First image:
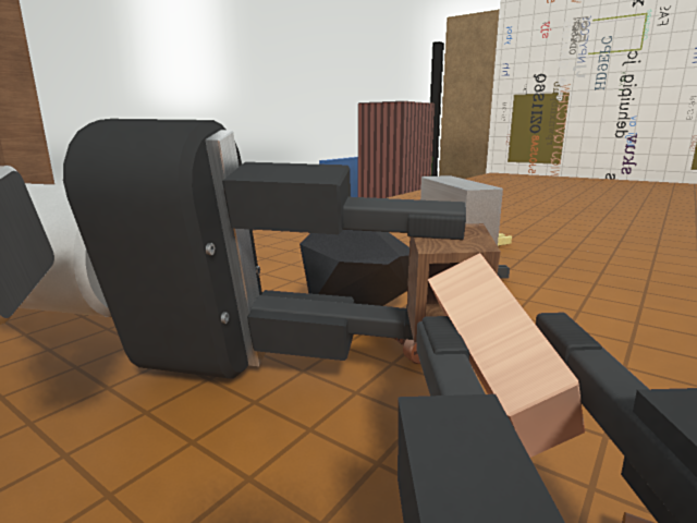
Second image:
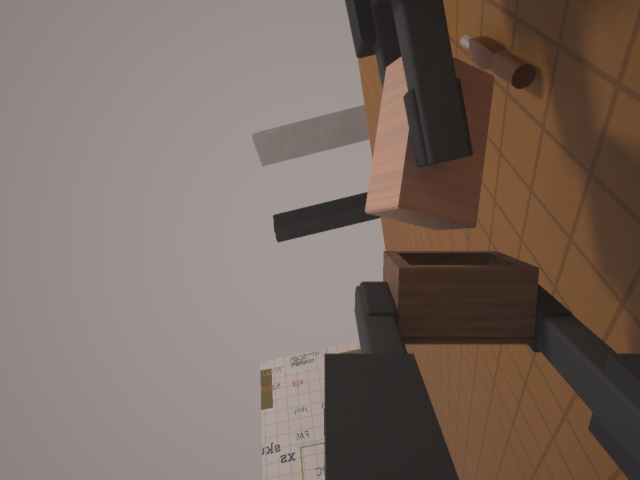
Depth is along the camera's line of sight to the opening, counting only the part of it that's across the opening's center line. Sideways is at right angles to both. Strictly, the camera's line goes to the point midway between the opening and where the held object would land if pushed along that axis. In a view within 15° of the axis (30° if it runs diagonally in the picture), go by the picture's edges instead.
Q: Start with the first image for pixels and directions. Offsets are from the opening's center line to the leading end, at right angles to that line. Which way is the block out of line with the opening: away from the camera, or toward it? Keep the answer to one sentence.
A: It is out of line toward the camera.
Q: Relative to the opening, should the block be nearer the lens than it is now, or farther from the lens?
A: Farther
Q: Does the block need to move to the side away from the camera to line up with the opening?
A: Yes
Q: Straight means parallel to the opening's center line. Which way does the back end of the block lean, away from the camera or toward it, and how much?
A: Away from the camera, 13 degrees.
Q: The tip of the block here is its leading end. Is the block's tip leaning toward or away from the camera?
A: It's leaning toward the camera.
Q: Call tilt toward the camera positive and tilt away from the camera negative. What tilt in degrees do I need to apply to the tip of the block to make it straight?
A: -13°
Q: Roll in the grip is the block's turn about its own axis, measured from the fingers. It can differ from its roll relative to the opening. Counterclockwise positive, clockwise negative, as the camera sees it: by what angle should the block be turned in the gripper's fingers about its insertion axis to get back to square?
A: -23°
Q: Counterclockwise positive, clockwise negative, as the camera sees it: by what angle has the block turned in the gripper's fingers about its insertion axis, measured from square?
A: 23°
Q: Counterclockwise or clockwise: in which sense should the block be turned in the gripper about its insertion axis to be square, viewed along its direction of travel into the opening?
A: Clockwise
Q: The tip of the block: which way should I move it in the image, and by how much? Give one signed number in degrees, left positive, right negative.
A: -9°
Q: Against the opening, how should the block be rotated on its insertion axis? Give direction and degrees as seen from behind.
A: Clockwise 24°
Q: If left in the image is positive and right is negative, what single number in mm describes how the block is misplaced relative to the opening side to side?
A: -4 mm
